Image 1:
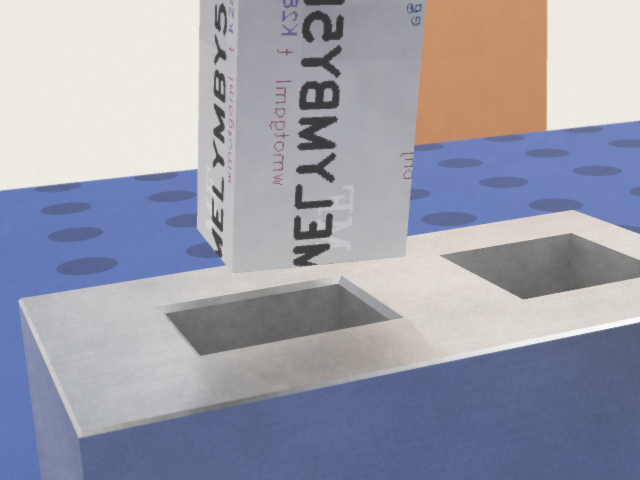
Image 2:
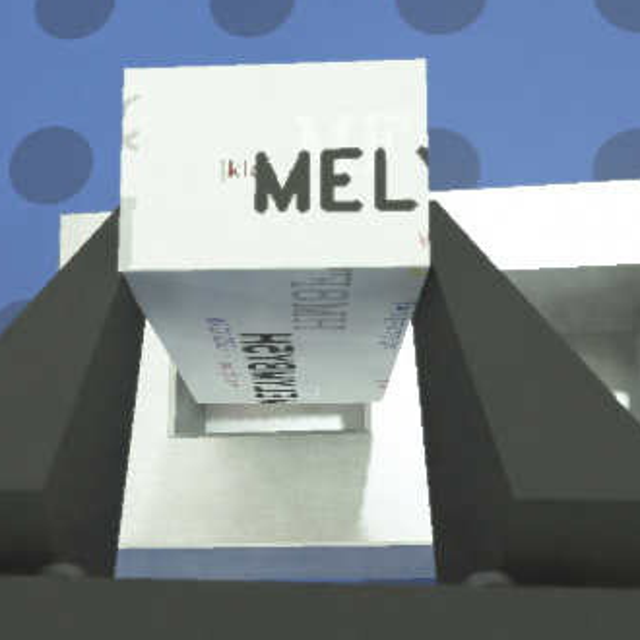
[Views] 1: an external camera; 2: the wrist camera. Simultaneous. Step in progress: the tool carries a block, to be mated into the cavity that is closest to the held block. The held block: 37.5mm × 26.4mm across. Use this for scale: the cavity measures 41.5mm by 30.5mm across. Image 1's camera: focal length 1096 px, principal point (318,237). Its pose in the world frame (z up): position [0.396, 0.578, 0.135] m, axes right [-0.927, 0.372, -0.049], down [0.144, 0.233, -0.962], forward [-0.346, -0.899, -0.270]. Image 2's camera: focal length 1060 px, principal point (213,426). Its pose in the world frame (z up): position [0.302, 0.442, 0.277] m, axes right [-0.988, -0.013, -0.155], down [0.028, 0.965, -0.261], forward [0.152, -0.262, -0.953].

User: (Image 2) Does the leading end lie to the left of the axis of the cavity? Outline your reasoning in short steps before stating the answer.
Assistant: Leading end at (289,340), cavity at (267,362)
Gap along the axis ≈ 14.6 mm
Pushed straight in, it lands at (295,362)
Its miss has a component of 26.2 px to the right
Scale that way ≈ 4.57 px/mm
Offset = 26.2 / 4.57 = 5.7 mm
So: no
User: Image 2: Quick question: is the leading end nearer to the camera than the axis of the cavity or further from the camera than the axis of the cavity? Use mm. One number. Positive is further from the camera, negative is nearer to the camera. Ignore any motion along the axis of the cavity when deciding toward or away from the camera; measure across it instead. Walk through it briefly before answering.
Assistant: Image 2: leading end at (289,340), cavity at (267,362)
Image 1: leading end at (299,243), cavity at (276,312)
Let g be the gap along the axis, d the offset away from image 2's camera, and s the offset to the right in image 2
s ≈ 5.7 mm
In image 2 it looks 3.0 mm out along the axis: 0.33 g + 0.94 d - 0.03 s = 3.0
In image 1 it looks 14.3 mm out along the axis: 0.94 g + 0.28 d + 0.18 s = 14.3
Solving: g = 14.6 mm, d = -1.8 mm
So: -1.8
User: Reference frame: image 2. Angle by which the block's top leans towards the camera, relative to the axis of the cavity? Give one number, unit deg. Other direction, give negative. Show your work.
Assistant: If it were straight, the block would be seen about 20° from end-on
It's seen about 14° from end-on
Its top leans 20 - 14 = 6° nearer to the camera, so its leading end points further from the camera
So: 6
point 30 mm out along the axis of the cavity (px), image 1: (267,175)
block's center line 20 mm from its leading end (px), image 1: (303,152)
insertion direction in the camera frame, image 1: [0.05, 0.96, 0.27]
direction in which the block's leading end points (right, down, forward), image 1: [-0.05, 0.94, 0.34]
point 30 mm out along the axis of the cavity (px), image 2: (251,313)
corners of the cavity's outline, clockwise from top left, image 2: (176,302), (361,293), (364,426), (173,432)
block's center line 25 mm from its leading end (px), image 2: (286,307)
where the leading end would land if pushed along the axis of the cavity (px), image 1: (302,307)
